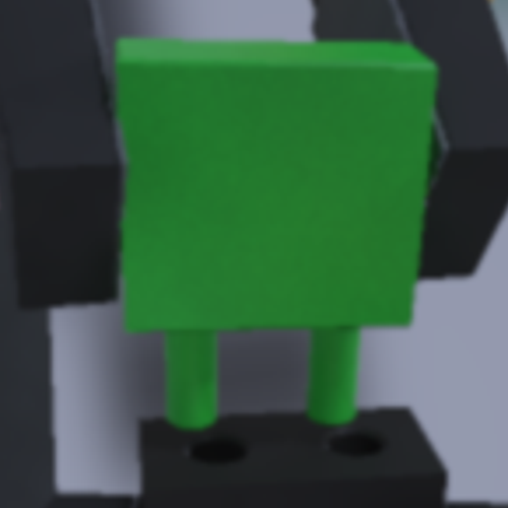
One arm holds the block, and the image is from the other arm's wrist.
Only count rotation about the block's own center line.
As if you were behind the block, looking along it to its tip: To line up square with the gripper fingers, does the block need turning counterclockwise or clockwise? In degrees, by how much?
7.9 degrees counterclockwise
